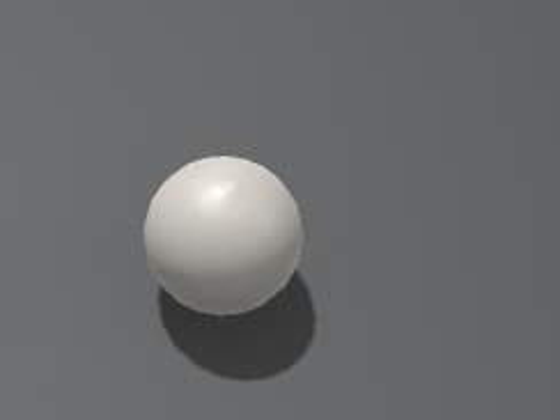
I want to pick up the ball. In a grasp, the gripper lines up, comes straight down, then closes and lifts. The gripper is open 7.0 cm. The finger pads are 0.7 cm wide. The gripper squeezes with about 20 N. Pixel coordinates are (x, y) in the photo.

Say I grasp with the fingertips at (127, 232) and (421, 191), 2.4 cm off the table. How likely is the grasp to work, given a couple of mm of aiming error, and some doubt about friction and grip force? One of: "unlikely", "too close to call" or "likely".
too close to call
